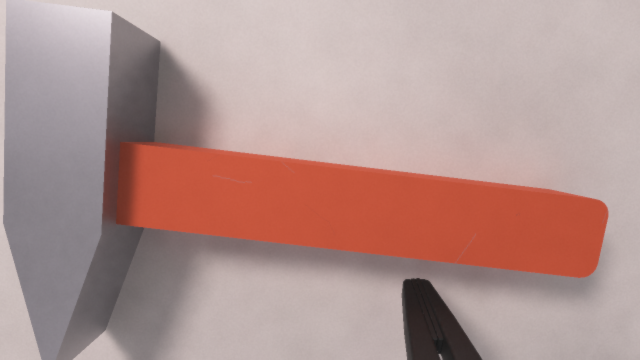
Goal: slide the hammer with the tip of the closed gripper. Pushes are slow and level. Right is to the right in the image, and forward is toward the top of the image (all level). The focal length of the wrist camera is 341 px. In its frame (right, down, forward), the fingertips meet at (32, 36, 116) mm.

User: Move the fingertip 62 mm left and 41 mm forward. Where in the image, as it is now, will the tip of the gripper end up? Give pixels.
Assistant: (229, 163)

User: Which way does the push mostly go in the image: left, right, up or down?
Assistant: left

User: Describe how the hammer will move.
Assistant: It slides, and turns counterclockwise by about 25° (seen from above).
